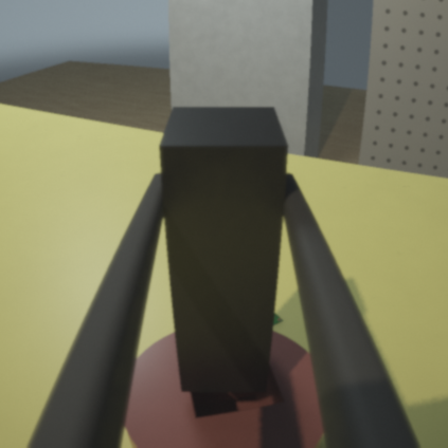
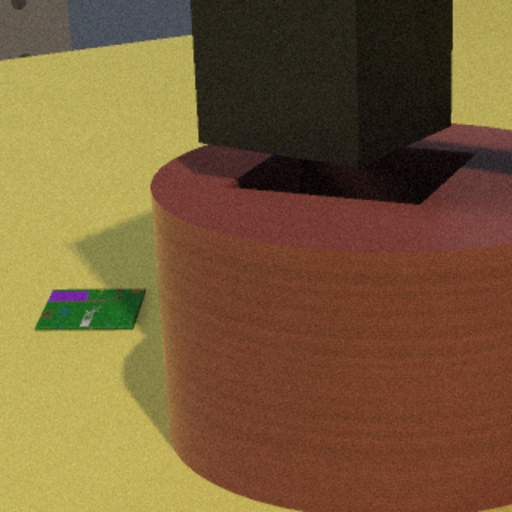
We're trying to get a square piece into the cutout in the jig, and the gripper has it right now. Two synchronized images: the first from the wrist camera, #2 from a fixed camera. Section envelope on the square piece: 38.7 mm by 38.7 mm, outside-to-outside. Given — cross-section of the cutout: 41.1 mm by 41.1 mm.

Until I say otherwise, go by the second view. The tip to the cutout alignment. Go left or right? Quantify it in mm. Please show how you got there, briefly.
Tip at [327, 134], cutout at [355, 169]
Gap along the axis ≈ 7.6 mm
Pushed straight in, it lands at [328, 170]
Its miss has a component of 26.9 px left
Scale that way ≈ 4.68 px/mm
Offset = 26.9 / 4.68 = 5.7 mm
Answer: right, 5.7 mm
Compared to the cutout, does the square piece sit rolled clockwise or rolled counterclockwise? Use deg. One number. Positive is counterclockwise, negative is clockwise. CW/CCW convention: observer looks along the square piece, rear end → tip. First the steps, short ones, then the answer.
Across its tip, its midline runs from [251, 123] to [406, 146]
Matched to the cutout, that would run from [242, 127] to [414, 141]
So it's rolled about 12° clockwise
Answer: -12
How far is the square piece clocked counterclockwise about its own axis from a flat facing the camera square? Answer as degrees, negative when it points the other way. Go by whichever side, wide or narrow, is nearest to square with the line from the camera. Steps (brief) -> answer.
Across its tip, its midline runs from [251, 123] to [406, 146]
Square to the camera, that would run from [235, 135] to [418, 133]
So it's rolled about 32° clockwise
Answer: -32
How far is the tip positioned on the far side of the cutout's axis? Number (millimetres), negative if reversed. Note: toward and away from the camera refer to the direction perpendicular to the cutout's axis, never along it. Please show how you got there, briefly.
The second view: tip at [327, 134], cutout at [355, 169]
The first view: tip at [223, 361], cutout at [230, 377]
Let g be the gap along the axis, d the offset away from the second view's camera, and s the offset to the right in the second view
s ≈ -5.8 mm
In the second view it looks 7.2 mm out along the axis: 0.97 g + 0.26 d = 7.2
In the first view it looks -3.6 mm across the axis (right is positive): 0.83 d + 0.55 s = -3.6
Solving: g = 7.6 mm, d = -0.5 mm
Answer: -0.5
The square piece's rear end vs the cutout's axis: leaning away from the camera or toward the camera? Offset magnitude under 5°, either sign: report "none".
none
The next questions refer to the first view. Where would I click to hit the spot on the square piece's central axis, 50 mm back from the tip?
[223, 288]
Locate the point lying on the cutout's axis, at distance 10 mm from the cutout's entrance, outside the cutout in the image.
[230, 365]
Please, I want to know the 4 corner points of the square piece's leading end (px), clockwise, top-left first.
[186, 332], [260, 332], [266, 391], [181, 391]
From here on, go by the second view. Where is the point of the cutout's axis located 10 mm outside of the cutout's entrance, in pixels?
[354, 122]
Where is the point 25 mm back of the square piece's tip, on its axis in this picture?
[324, 10]
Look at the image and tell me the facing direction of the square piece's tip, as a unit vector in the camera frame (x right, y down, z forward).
[0.00, 0.87, 0.49]
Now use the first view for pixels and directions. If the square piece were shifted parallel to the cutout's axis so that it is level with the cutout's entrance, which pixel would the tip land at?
[223, 370]
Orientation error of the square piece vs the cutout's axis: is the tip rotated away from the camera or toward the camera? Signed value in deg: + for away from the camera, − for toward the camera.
0
